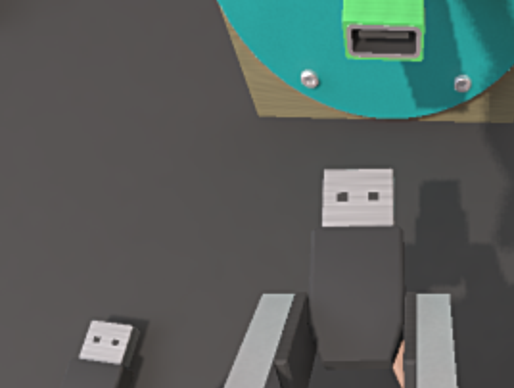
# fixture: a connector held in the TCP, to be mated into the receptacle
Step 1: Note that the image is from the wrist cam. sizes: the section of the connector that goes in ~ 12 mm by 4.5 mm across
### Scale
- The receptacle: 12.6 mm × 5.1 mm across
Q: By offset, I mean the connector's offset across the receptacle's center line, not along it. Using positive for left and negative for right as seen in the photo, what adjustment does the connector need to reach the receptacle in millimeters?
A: -4 mm
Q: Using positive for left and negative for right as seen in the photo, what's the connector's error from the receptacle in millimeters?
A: +4 mm
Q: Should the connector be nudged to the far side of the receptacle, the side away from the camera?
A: No
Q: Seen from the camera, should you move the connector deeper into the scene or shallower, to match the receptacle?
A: Shallower
